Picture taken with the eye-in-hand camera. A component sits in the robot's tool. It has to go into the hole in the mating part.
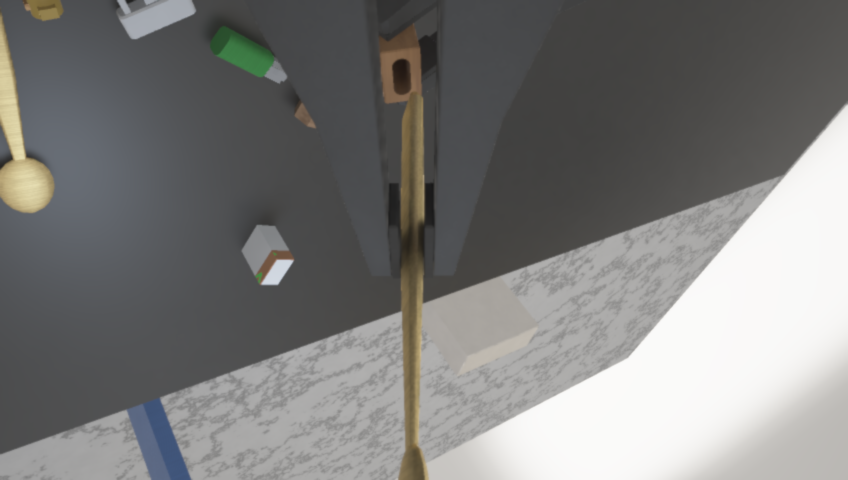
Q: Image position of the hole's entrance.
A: (401, 77)
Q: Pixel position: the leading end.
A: (412, 100)
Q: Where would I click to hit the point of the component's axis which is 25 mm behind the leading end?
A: (412, 162)
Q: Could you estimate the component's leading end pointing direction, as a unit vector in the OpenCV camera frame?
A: [-0.01, -0.84, 0.54]
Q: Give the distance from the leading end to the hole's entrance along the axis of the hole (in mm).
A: 6.4
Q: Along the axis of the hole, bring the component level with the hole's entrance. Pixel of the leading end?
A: (409, 86)
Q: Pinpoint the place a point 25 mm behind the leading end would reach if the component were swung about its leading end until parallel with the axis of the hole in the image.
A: (426, 161)
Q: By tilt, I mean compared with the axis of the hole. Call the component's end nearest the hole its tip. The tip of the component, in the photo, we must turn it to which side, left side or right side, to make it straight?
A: left
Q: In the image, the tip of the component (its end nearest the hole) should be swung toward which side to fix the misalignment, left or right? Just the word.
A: left
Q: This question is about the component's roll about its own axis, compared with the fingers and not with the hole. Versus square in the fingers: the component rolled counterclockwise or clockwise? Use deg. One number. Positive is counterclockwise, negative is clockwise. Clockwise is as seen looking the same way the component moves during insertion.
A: -14
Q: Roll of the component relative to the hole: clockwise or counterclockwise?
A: clockwise
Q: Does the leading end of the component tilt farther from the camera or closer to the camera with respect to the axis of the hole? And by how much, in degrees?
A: 1° farther
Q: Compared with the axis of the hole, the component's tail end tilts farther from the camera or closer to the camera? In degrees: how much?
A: 1° closer
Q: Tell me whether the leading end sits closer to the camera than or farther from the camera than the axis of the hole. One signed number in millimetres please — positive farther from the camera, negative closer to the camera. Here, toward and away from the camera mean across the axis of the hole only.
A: 4.4
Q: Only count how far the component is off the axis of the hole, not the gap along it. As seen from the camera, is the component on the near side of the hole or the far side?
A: far
